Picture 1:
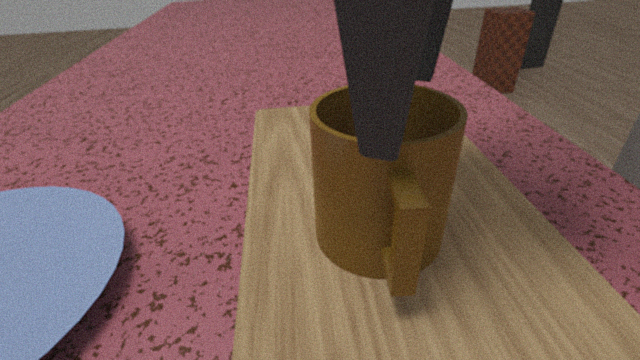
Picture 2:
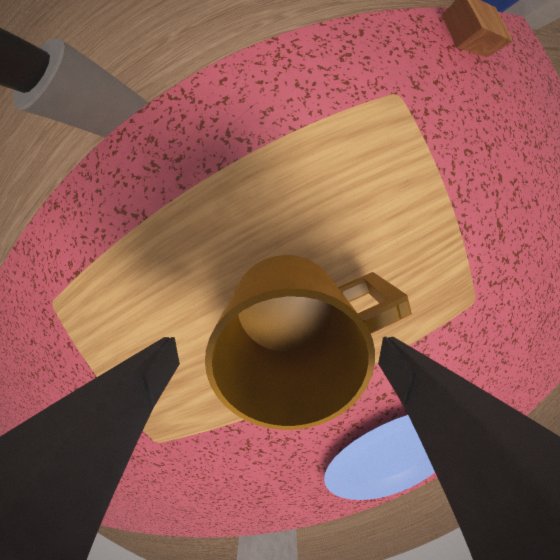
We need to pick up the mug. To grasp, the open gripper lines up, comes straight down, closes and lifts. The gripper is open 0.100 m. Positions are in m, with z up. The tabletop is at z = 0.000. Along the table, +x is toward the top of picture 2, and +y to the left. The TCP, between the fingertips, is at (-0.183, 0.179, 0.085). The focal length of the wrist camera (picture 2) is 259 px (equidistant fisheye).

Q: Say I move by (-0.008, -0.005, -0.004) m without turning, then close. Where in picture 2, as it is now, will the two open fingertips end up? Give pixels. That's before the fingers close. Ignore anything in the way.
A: (190, 360) and (382, 358)

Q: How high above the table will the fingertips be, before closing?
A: 0.081 m

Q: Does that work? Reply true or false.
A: true
